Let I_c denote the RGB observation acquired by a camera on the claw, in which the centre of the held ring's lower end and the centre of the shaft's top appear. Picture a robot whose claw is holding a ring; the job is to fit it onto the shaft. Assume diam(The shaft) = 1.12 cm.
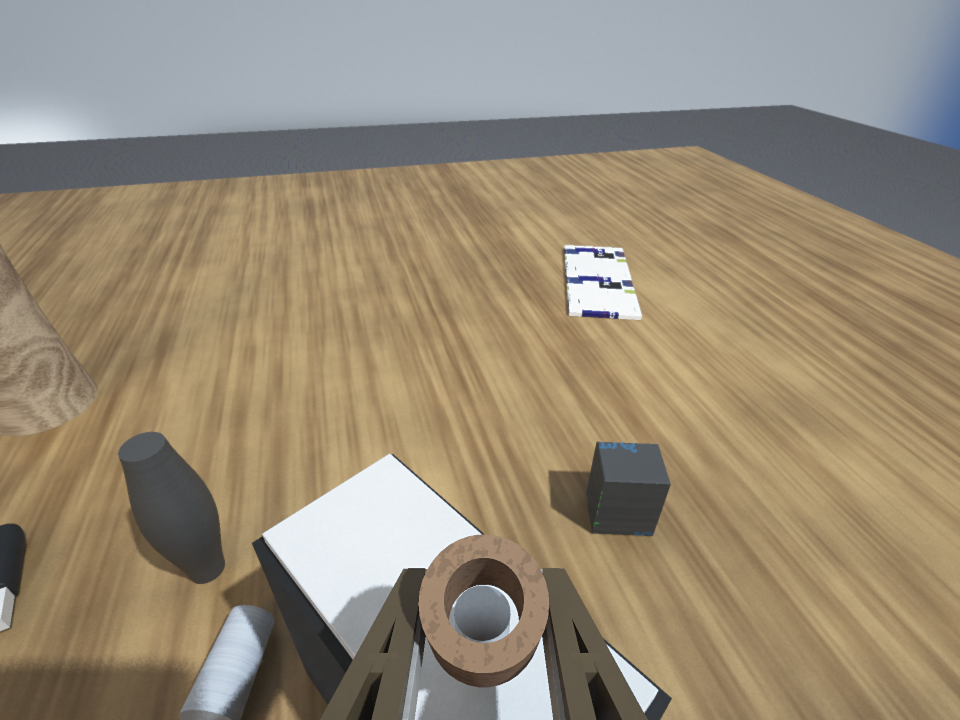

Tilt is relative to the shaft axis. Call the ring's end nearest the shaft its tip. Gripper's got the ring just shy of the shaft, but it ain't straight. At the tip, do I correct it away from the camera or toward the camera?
Toward
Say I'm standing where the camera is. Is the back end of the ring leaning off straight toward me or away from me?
Toward
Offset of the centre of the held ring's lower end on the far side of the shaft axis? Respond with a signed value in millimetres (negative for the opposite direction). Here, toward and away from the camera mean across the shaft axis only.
-6
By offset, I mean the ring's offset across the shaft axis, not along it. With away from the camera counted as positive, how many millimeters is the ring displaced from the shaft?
-6 mm
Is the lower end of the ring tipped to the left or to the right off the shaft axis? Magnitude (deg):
0°
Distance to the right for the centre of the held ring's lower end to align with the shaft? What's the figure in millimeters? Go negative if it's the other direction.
0
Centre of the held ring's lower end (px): (483, 621)
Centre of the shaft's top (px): (482, 611)
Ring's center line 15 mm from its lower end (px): (483, 598)
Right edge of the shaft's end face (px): (510, 612)
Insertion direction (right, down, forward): [-0.01, 0.80, 0.60]
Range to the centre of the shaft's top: 11.4 cm
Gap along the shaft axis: 8 mm
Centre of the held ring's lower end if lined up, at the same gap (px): (483, 590)
